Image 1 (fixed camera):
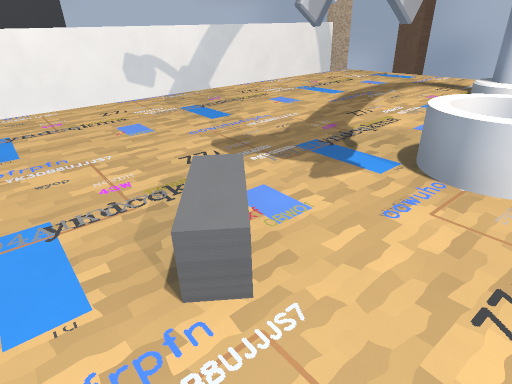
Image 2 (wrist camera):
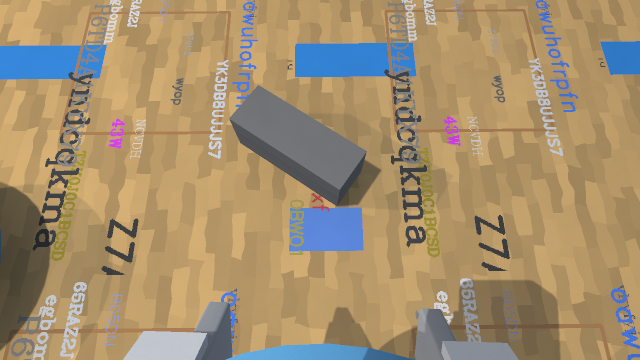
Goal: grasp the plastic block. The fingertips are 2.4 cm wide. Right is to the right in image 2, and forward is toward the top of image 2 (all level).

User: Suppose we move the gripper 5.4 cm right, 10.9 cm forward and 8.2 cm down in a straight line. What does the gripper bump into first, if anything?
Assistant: The plastic block
